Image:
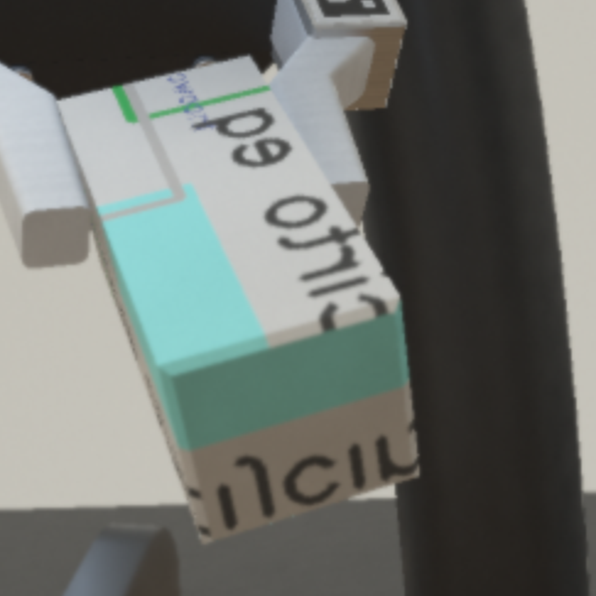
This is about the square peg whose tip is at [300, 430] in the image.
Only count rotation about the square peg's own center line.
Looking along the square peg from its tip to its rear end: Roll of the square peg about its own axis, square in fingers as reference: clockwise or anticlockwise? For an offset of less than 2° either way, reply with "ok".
Anticlockwise

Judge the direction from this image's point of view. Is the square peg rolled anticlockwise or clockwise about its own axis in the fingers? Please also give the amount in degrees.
Anticlockwise, 12°

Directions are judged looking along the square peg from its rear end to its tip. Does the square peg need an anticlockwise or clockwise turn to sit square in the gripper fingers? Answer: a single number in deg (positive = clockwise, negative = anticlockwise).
-12

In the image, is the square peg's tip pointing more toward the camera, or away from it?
Toward
